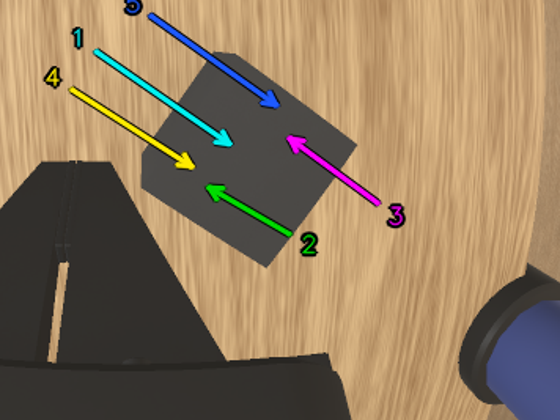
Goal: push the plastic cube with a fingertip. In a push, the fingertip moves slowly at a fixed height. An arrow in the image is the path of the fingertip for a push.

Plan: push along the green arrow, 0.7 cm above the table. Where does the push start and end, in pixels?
From (289, 234) to (209, 187)

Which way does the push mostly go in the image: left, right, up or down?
left

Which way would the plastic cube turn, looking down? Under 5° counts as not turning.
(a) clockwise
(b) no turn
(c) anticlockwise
a
